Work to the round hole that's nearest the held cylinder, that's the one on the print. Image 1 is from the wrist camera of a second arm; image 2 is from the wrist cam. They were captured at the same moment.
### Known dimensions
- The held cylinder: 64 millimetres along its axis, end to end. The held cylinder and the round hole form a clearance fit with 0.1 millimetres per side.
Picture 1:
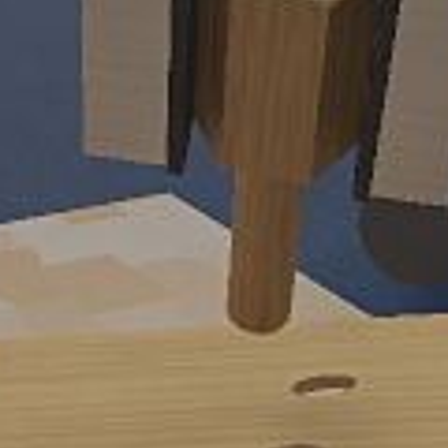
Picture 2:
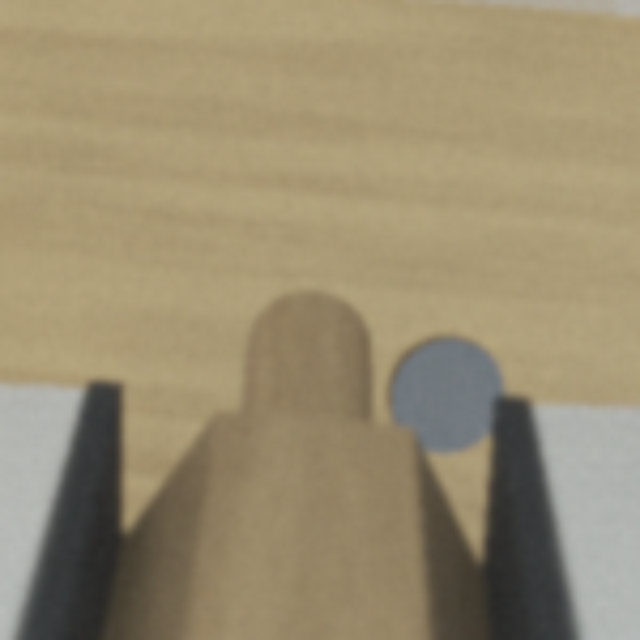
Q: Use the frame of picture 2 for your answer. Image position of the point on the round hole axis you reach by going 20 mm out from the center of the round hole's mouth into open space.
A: [398, 354]
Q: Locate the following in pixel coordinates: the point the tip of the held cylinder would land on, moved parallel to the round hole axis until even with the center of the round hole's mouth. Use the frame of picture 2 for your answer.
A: [342, 372]
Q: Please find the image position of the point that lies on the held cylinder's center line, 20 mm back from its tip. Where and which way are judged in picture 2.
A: [305, 458]
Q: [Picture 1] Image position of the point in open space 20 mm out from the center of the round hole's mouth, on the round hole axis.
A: [309, 253]
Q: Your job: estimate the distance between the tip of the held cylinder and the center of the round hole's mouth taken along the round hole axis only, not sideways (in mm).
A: 12.0
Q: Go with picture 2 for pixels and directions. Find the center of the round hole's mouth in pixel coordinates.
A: [445, 394]
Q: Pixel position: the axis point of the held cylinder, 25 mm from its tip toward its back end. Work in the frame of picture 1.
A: [270, 184]
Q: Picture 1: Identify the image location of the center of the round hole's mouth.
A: [324, 385]
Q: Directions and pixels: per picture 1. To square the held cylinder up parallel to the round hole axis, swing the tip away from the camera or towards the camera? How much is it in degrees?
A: 33 degrees towards
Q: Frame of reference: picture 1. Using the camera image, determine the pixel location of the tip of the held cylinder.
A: [258, 309]
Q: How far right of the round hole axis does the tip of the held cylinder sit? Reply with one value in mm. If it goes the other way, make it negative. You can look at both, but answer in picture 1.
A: -8.4
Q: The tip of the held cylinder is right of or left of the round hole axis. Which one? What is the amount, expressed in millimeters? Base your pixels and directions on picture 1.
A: 8.4 mm left
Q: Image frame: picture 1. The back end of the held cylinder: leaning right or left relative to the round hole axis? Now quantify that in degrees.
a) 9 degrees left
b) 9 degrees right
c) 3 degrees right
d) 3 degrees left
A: b
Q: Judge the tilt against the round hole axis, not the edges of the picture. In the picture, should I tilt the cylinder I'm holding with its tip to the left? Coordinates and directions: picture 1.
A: No
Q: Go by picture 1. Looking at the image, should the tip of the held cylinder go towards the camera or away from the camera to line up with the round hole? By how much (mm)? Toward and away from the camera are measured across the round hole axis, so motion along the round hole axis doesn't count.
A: 2.4 mm towards
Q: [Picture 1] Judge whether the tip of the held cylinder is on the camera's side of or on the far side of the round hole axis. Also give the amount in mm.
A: 2.4 mm to the far side
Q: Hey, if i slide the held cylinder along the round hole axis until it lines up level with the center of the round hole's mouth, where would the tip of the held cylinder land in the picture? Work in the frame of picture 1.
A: [268, 386]
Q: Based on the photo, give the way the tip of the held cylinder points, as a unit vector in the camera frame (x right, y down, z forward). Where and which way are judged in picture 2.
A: [0.02, -0.35, 0.94]
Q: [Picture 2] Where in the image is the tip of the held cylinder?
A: [309, 348]
